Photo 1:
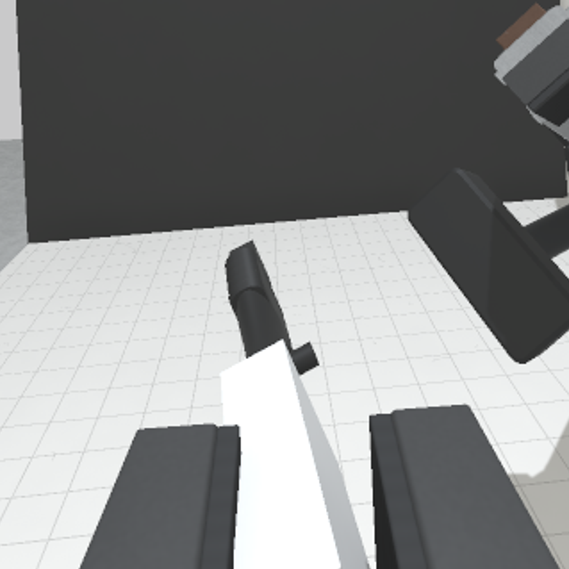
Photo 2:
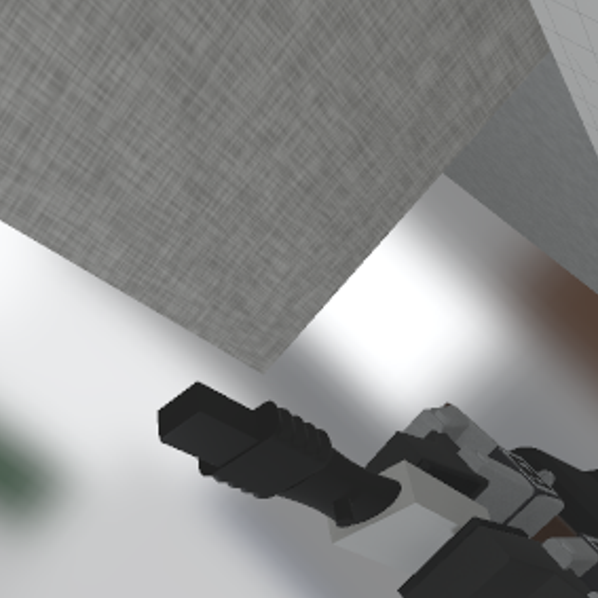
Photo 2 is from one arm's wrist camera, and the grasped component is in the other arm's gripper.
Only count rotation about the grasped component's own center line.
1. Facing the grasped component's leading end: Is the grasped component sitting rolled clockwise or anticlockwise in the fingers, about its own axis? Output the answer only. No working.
Clockwise
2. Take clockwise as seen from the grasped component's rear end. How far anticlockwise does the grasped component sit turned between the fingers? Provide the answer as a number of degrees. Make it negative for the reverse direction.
20
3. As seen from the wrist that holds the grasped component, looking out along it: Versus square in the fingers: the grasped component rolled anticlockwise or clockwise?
Anticlockwise
